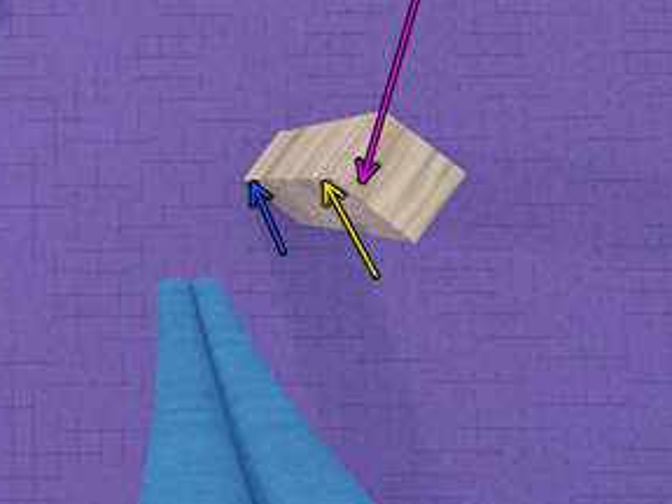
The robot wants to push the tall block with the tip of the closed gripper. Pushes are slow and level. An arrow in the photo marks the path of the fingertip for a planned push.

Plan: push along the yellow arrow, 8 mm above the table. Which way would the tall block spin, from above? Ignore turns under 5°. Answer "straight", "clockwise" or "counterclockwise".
counterclockwise
